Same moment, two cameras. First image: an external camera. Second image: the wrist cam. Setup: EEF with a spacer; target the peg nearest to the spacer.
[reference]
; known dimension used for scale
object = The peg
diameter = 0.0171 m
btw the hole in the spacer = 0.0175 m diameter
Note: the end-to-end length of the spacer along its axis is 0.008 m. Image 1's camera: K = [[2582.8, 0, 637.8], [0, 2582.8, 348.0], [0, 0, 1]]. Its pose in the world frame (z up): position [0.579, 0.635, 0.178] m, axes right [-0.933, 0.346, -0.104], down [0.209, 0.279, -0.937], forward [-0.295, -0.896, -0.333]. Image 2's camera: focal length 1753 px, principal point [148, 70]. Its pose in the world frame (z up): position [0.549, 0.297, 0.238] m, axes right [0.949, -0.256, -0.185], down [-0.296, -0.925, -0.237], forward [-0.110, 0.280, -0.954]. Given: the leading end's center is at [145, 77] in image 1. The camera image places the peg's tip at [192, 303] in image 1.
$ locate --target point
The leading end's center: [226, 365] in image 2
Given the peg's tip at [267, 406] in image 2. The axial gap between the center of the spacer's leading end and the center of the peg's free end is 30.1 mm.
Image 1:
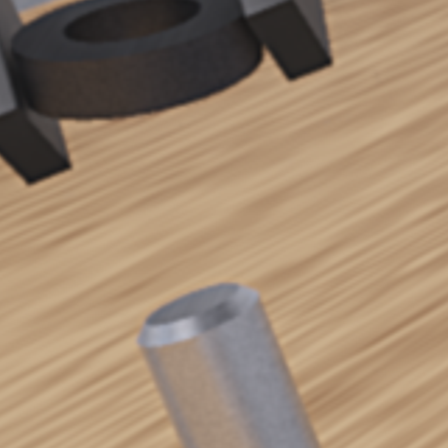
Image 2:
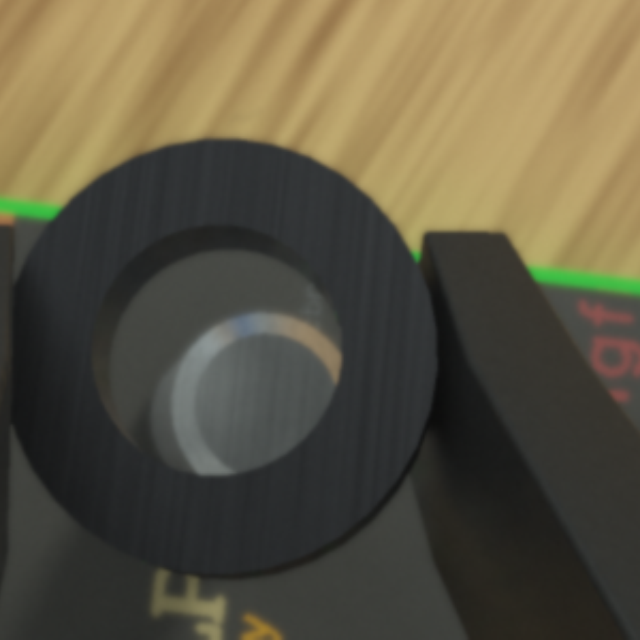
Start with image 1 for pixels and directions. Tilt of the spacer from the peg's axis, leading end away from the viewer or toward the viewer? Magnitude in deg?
away, 9 degrees
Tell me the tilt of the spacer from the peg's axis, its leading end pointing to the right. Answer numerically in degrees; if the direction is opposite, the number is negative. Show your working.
Leading end at [145, 77]
10 mm back along its center line: [128, 2]
If it were straight, that would be at [115, 3]
The difference has a component of 12.5 px to the right
At about 8.09 px/mm, that's 12.5 / 8.09 = 1.5 mm
Its rear end leans asin(1.5 / 10) = 9° that way, so its leading end points to the left
Answer: -9
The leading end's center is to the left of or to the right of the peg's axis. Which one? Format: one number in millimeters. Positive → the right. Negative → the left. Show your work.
Leading end at [145, 77], peg at [192, 303]
Gap along the axis ≈ 30.1 mm
Pushed straight on, it lands at [234, 293]
Its miss has a component of 43.0 px to the right
Scale that way ≈ 7.77 px/mm
Offset = 43.0 / 7.77 = 5.5 mm
Answer: 5.5
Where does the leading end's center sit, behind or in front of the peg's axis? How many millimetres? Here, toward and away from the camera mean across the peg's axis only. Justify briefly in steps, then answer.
Leading end at [145, 77], peg at [192, 303]
Gap along the axis ≈ 30.1 mm
Pushed straight on, it lands at [234, 293]
Its miss has a component of 5.7 px toward the viewer
Scale that way ≈ 1.82 px/mm
Offset = 5.7 / 1.82 = 3.1 mm
Answer: in front, 3.1 mm
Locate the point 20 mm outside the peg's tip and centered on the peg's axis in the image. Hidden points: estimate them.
[133, 163]
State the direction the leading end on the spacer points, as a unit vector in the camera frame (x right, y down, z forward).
[0.14, 0.90, 0.42]
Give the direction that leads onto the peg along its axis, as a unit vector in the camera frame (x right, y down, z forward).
[0.32, 0.89, 0.31]
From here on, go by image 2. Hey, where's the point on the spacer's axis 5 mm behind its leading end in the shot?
[219, 354]
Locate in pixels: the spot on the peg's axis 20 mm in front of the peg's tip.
[292, 399]
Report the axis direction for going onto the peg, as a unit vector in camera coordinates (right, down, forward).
[-0.04, 0.21, 0.98]
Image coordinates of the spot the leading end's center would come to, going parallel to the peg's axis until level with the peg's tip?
[200, 382]
